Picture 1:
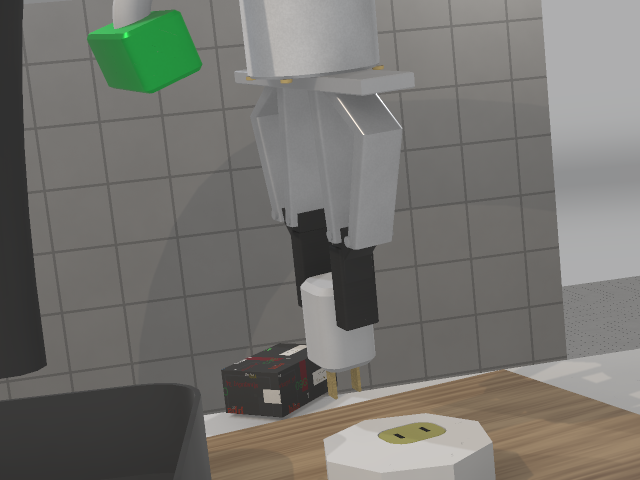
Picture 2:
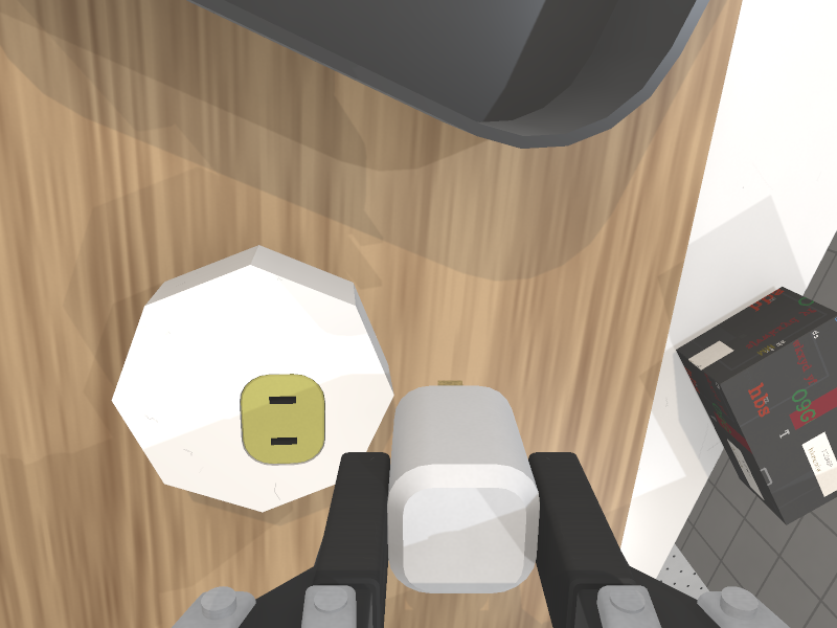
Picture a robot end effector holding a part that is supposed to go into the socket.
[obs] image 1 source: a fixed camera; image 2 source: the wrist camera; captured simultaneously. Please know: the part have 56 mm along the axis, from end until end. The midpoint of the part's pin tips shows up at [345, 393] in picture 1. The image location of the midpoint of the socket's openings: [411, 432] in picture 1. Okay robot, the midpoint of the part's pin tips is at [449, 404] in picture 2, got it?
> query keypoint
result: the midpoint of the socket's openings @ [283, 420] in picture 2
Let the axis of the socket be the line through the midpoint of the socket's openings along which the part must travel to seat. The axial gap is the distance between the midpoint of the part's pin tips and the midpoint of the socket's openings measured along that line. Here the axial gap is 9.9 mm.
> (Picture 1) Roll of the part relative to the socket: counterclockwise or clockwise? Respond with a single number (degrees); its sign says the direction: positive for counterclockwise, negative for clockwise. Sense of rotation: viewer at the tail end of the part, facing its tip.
2
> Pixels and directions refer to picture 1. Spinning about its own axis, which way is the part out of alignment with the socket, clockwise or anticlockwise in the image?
It's out anticlockwise.
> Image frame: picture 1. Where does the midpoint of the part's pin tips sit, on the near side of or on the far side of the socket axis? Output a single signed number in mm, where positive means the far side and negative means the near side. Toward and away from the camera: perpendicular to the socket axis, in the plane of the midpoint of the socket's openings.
34.8
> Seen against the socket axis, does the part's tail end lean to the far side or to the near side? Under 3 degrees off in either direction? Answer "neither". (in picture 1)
Near side
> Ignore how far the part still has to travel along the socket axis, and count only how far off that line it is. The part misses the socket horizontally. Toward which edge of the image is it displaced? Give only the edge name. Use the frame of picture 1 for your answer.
left
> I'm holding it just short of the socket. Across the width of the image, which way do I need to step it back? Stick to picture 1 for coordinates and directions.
To the right.
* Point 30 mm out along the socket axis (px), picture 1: [405, 365]
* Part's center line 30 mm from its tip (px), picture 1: [339, 333]
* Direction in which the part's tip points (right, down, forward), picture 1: [0.10, 0.96, 0.26]
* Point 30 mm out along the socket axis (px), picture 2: [273, 486]
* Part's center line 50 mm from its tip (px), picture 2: [461, 520]
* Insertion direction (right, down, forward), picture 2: [-0.12, -0.35, 0.93]
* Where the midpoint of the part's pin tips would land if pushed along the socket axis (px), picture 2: [443, 387]
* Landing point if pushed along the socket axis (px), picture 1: [347, 414]
